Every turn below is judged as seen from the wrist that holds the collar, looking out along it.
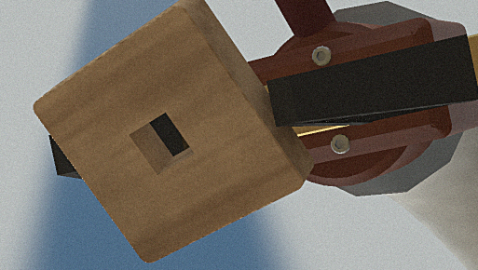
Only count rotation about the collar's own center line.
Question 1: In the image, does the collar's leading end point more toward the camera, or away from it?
Toward
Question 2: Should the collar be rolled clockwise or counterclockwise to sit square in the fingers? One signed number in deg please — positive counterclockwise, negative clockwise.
+16
